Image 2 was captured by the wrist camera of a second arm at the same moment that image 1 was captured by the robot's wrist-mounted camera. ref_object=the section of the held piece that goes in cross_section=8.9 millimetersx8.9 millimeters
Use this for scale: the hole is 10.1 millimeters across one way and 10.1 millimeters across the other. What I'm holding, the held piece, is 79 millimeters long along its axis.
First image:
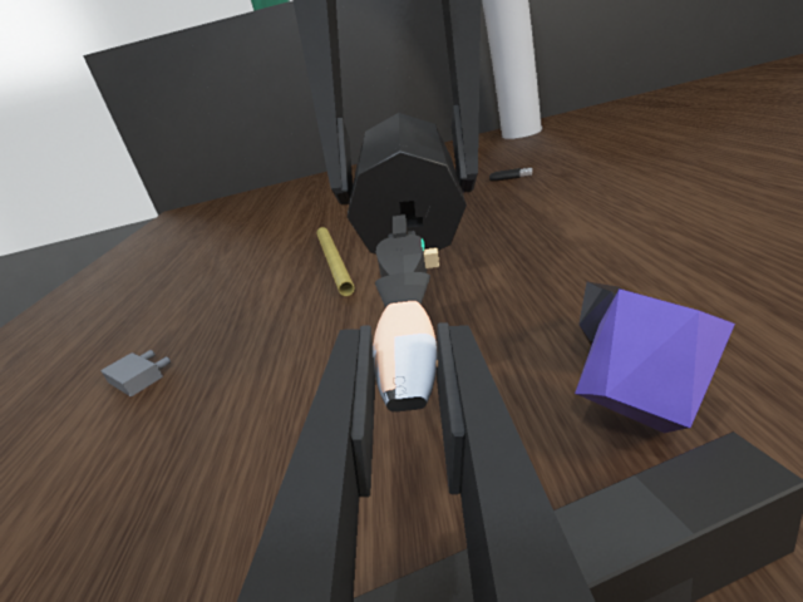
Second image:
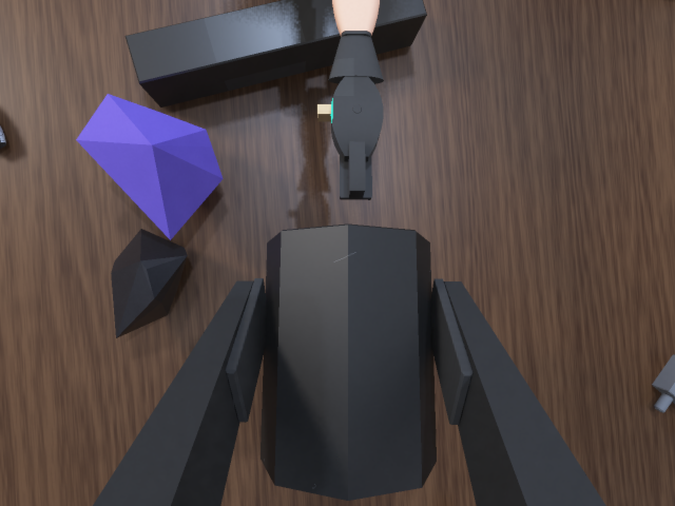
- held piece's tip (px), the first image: x=400, y=227
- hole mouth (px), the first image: x=408, y=214
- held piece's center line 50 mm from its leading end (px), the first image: x=403, y=316
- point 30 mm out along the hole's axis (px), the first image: x=410, y=255
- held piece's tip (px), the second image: x=356, y=195
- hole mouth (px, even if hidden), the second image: x=346, y=242
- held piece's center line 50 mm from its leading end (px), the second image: x=356, y=26
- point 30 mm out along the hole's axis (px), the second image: x=346, y=135
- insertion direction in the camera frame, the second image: [-0.01, 0.99, -0.15]
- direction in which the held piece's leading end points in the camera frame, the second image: [-0.01, 0.99, -0.15]
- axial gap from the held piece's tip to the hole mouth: 12.5 mm
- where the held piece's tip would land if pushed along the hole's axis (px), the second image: x=356, y=241
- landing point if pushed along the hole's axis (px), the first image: x=400, y=212
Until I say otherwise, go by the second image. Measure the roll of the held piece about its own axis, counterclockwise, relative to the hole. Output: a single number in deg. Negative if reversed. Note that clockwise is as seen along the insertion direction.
2
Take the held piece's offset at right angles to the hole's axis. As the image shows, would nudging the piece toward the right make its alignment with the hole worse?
Yes
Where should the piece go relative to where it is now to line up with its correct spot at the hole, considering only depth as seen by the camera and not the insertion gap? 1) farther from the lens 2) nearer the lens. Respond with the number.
1
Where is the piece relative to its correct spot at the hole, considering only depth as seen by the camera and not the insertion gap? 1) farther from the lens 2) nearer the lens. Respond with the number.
2
